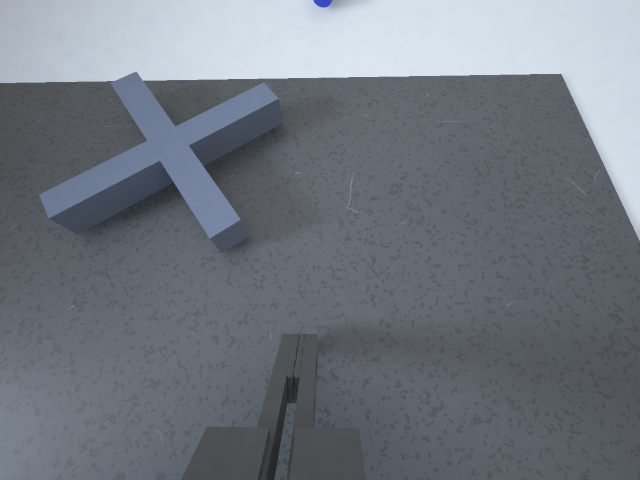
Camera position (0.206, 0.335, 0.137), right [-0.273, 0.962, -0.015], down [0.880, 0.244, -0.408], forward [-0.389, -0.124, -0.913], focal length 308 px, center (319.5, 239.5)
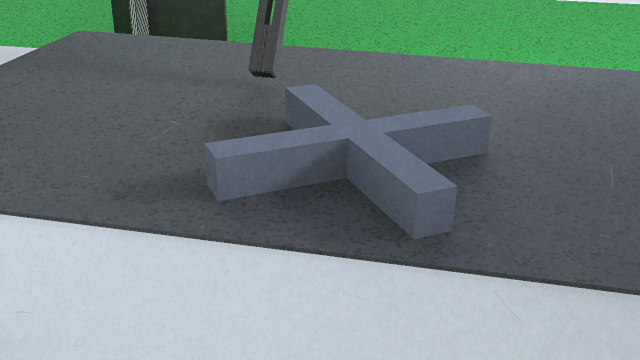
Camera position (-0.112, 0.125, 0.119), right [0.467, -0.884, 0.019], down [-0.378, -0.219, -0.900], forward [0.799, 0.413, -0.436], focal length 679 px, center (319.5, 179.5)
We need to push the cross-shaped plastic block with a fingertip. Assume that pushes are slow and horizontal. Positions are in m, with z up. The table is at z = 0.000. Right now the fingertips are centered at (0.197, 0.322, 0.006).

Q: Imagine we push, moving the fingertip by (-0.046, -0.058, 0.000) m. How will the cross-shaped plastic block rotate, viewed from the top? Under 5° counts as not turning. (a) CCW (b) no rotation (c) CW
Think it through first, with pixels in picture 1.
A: The push goes from (300, 344) to (215, 214).
In picture 1, it goes mostly up.
The center of mass is at (175, 154).
The push's line passes through the center of mass.
Pushing up, through the center of mass, slides it with almost no turn.
Answer: b

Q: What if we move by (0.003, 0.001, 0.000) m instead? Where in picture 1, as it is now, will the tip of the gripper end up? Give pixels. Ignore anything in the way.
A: (298, 353)
